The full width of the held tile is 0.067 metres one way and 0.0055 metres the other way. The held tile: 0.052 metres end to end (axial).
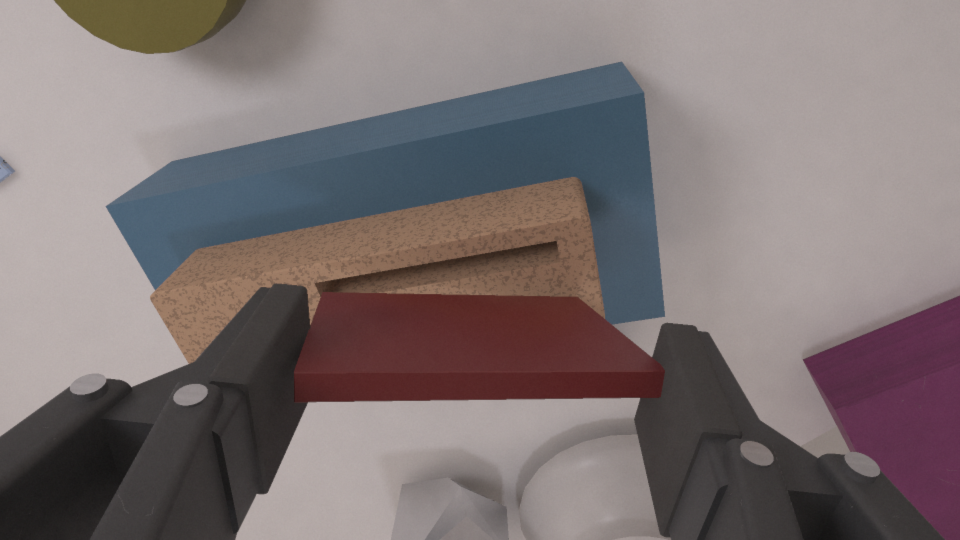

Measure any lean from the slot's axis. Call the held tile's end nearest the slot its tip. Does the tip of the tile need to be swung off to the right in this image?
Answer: Yes.

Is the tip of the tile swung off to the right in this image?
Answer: No.

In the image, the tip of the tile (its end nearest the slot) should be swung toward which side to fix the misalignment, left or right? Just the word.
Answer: right

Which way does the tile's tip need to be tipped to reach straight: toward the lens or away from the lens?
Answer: Toward the lens, by 20°.

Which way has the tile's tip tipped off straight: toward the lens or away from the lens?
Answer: Away from the lens, by 20°.

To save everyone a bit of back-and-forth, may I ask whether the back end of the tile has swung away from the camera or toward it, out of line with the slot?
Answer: Toward

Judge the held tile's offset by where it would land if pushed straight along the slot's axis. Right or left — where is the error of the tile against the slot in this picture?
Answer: Right

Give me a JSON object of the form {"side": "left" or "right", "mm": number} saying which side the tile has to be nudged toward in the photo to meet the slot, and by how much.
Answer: {"side": "left", "mm": 6.9}

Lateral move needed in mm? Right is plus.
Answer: -6.9 mm

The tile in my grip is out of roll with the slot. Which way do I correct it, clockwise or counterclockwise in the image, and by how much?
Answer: Counterclockwise, by 18°.

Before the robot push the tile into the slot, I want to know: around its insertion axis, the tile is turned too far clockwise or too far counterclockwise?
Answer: Too far clockwise

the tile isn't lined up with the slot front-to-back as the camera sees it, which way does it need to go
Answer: forward, toward the camera

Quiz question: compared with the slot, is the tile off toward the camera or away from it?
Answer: Away from it

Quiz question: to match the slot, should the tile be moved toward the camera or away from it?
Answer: Toward it
